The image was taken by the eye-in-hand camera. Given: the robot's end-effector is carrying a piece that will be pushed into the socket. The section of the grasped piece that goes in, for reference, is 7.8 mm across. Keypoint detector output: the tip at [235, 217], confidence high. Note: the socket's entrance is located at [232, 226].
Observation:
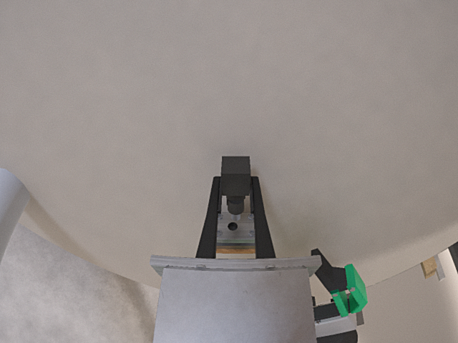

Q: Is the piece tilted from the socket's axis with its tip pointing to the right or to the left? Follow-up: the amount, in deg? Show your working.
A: Tip at [235, 217]
50 mm back along its center line: [235, 176]
If it were straight, that would be at [235, 176]
The difference has a component of 0.0 px to the right
At about 1.48 px/mm, that's 0.0 / 1.48 = 0.0 mm
Its tail end leans asin(0.0 / 50) = 0° that way
So: 0°

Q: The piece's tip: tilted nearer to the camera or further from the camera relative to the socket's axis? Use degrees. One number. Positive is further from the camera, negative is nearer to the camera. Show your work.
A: If it were straight, the piece would be seen about 34° from end-on
It's seen about 34° from end-on
Its tail end leans 34 - 34 = 0°
So: 0

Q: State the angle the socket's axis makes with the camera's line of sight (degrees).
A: 31°

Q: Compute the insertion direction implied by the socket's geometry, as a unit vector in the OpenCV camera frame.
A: [0.02, 0.71, 0.70]

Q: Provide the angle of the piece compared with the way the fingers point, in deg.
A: 90°

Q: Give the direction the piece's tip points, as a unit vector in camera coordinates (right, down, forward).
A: [0.02, 0.71, 0.70]

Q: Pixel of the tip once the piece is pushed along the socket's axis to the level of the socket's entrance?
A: [235, 224]

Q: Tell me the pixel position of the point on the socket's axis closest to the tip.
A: [232, 219]
